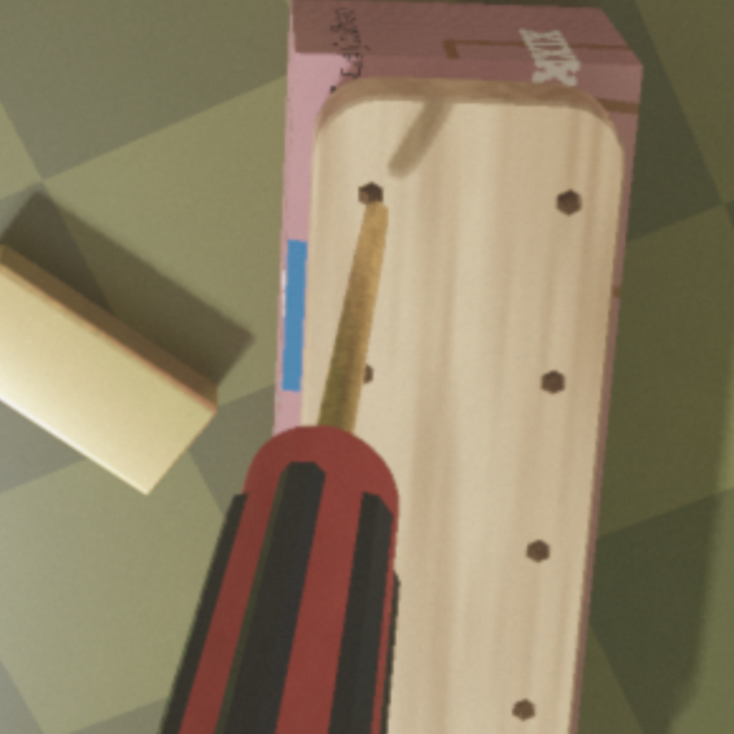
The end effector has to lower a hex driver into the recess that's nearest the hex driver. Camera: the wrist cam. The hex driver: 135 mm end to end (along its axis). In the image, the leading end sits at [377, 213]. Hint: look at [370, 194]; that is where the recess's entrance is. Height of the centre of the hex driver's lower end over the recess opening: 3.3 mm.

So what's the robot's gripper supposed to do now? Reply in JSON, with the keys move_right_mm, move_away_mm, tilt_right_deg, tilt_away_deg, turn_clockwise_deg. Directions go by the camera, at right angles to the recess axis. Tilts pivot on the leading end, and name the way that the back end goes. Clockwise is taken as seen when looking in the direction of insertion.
{"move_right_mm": -0.4, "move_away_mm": -1.0, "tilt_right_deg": 7, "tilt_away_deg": 8, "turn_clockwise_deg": 1}
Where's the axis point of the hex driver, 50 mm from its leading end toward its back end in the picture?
[340, 400]
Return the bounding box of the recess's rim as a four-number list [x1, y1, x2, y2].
[357, 181, 384, 207]
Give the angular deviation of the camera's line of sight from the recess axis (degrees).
26°
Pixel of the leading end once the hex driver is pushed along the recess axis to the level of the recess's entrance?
[375, 201]
